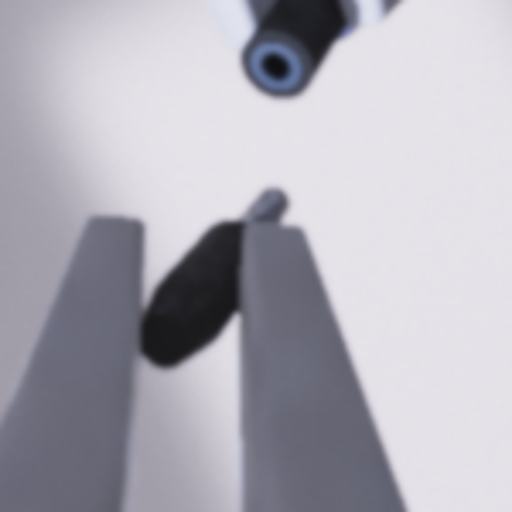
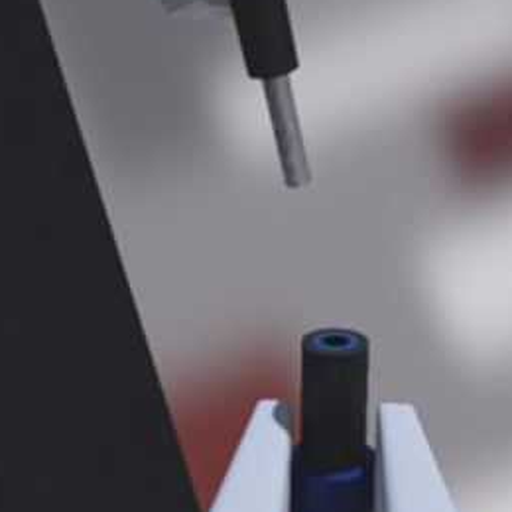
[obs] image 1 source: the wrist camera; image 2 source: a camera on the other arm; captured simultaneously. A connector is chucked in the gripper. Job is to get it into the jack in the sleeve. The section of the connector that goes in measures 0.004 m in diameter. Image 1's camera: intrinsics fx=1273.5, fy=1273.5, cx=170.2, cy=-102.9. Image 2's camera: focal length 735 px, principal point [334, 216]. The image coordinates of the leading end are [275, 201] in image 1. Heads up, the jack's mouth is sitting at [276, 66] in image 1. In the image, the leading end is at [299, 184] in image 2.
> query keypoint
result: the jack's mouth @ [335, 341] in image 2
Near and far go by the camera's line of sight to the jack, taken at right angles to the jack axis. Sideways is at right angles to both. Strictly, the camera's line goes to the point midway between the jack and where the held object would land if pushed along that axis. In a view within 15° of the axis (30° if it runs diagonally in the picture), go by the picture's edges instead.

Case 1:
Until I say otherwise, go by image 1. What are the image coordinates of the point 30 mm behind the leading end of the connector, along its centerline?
[198, 298]

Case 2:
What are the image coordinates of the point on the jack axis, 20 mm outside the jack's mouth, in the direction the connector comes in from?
[219, 149]

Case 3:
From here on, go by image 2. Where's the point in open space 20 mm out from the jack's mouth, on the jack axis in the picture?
[337, 211]

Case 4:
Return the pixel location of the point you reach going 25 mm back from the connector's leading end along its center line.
[262, 20]

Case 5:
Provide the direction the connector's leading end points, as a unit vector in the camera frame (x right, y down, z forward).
[0.17, 0.86, 0.48]

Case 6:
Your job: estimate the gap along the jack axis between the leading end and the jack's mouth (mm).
23 mm

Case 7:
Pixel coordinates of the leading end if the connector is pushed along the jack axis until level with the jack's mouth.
[298, 324]

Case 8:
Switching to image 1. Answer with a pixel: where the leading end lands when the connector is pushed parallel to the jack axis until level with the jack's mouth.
[333, 100]

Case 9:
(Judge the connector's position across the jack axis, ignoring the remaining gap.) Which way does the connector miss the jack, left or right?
right

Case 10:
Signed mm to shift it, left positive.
8 mm

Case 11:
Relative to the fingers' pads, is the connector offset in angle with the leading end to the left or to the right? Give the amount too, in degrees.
Right, 17 deg

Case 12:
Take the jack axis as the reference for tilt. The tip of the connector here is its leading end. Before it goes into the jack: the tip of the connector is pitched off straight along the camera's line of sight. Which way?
Away from the lens

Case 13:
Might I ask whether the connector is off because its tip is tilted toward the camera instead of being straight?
No
